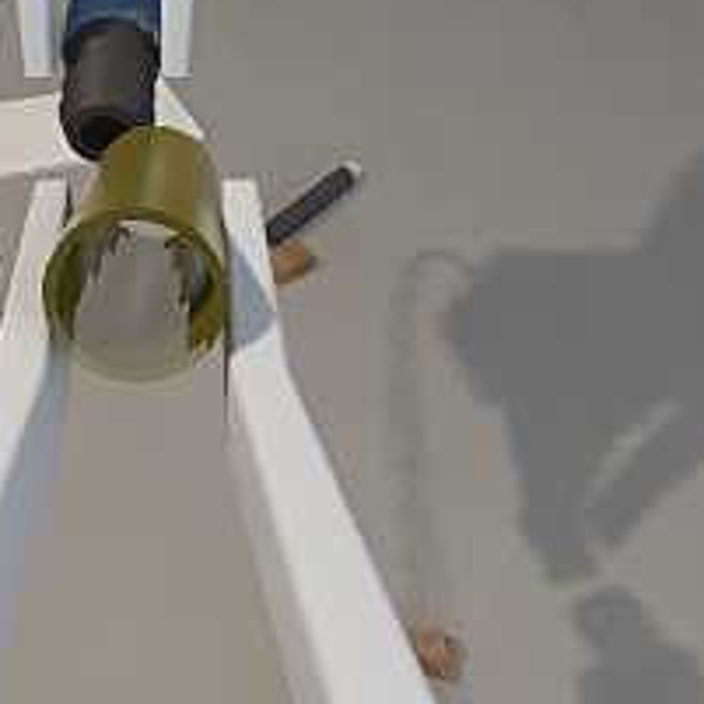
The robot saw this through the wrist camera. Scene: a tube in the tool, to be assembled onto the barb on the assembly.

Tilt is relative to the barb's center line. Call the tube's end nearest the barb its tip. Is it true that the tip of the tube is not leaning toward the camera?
Yes
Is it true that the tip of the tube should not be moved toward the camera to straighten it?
No
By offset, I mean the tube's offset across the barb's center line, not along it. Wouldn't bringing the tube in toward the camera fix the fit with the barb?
Yes
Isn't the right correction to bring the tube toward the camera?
Yes
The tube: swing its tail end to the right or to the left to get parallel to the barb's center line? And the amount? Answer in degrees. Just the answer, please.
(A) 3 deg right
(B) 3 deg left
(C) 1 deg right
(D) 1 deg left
A
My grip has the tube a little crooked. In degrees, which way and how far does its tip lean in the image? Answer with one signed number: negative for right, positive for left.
-3°
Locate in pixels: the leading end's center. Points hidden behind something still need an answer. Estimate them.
[156, 186]
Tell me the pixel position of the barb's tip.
[104, 135]
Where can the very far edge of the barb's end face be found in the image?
[103, 164]
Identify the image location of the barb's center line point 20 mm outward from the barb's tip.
[96, 228]
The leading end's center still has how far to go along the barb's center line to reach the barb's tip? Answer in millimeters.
8.9 mm
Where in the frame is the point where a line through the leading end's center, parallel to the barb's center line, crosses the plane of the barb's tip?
[157, 147]
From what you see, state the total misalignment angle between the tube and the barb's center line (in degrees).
31 deg
